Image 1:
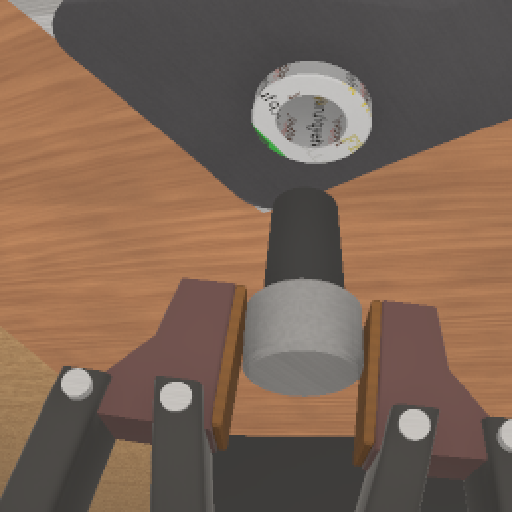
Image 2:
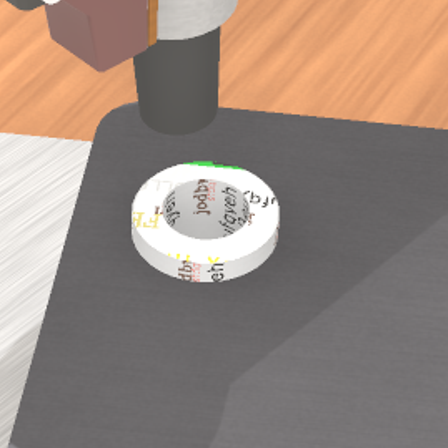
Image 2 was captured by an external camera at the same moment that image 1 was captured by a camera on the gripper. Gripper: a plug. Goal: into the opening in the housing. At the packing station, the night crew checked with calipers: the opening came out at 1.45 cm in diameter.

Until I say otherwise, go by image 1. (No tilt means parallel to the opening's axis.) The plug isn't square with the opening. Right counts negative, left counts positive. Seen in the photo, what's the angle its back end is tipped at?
-4.3°

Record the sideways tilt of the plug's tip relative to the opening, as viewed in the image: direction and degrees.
Left, 4.3°

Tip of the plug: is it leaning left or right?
Left.

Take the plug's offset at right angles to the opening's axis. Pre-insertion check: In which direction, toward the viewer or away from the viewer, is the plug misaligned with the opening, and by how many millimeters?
Away from the viewer, 6.6 mm

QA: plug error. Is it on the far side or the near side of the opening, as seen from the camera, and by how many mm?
Far side, 6.6 mm

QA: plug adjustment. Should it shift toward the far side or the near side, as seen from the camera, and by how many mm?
Near side, 6.6 mm

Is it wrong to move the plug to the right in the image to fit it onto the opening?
Yes

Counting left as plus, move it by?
0.7 mm
